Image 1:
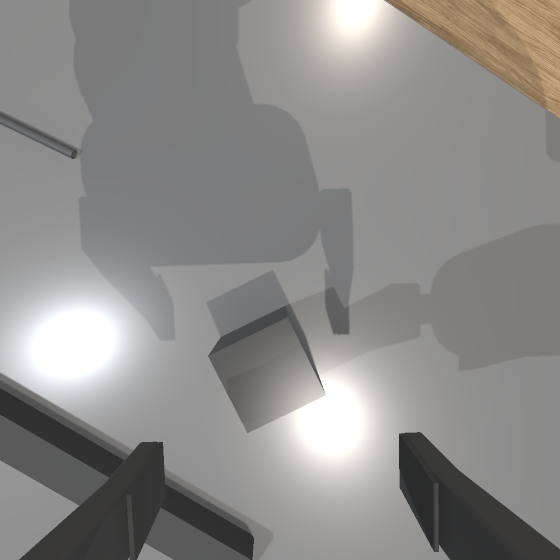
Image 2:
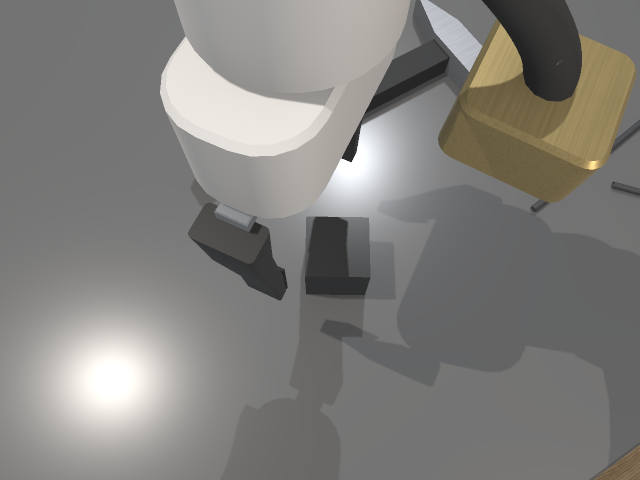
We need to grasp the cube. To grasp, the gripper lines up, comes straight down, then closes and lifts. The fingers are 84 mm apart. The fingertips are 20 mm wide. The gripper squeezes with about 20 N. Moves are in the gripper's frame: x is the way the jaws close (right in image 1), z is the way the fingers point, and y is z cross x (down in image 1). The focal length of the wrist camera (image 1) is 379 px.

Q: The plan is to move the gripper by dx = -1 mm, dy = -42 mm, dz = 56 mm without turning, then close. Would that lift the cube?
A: No.

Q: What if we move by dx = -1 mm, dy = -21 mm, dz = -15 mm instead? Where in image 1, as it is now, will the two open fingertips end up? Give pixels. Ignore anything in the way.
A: (143, 430) and (409, 420)

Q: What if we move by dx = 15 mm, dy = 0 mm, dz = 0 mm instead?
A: (207, 467) and (441, 458)
